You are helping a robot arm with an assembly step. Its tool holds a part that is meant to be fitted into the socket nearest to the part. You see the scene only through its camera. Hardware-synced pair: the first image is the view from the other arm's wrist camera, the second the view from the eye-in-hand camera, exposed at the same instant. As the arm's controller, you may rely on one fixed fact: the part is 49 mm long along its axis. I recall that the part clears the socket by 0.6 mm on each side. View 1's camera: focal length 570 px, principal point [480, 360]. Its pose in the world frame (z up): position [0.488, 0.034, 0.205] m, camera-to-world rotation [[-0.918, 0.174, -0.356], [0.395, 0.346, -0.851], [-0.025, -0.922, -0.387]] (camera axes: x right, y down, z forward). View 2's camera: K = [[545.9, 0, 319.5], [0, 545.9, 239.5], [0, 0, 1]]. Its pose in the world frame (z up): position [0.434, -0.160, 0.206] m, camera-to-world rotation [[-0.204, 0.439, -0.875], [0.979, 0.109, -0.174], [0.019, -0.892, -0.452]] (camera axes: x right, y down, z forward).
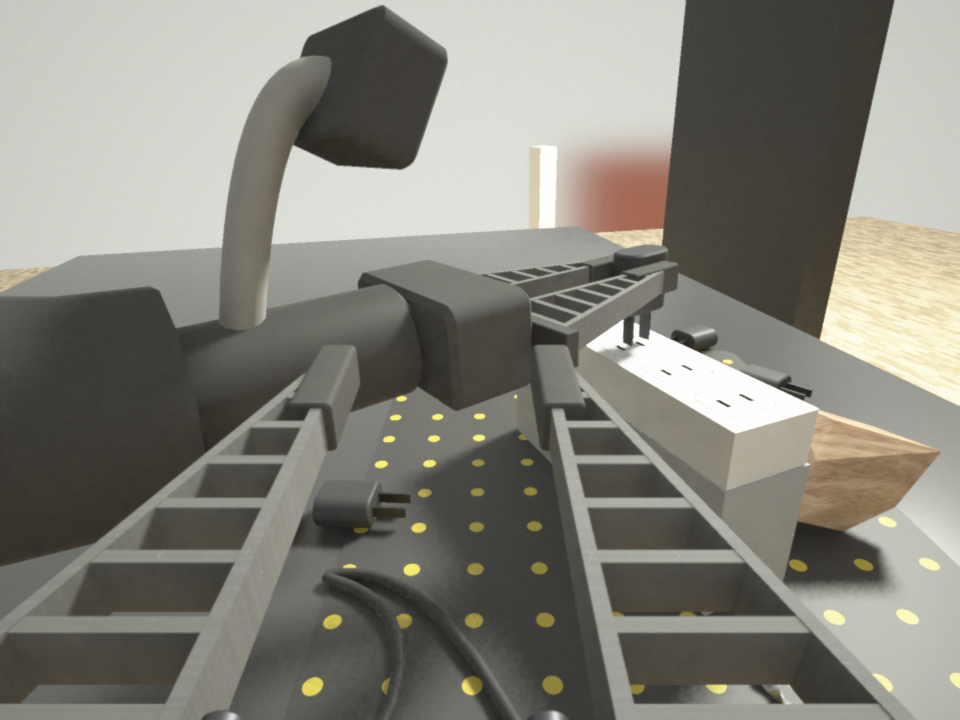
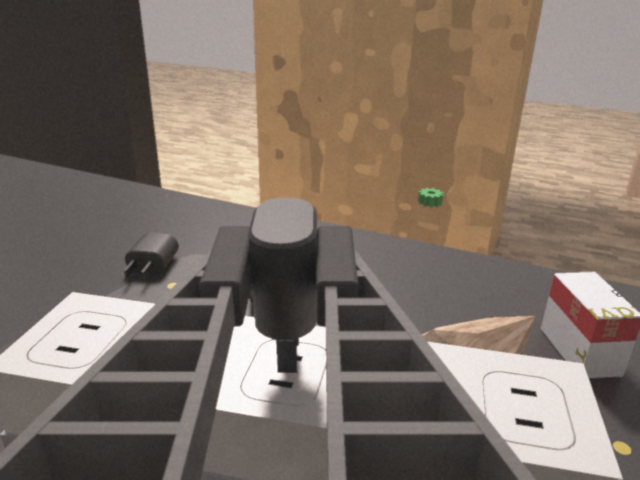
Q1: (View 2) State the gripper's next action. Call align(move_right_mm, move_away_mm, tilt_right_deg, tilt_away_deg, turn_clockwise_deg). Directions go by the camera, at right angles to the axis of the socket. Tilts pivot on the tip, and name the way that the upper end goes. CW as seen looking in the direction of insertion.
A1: align(-0.8, -3.4, 1, 1, 12)
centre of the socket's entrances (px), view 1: [630, 345]
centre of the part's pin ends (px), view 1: [635, 341]
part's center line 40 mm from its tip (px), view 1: [639, 267]
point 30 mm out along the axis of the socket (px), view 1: [634, 291]
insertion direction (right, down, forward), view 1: [0.03, 0.92, 0.39]
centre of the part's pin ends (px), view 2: [288, 358]
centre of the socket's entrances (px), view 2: [286, 369]
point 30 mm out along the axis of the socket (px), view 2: [285, 288]
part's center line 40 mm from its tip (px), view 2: [284, 247]
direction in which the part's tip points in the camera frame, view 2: [0.00, 0.88, 0.47]
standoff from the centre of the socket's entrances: 1.7 mm
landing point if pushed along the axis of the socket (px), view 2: [288, 362]
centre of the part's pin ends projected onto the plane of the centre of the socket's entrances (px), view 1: [635, 344]
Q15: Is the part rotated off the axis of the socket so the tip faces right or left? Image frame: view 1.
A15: right
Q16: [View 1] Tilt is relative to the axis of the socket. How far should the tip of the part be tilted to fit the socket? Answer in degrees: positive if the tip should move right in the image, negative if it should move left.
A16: -2°
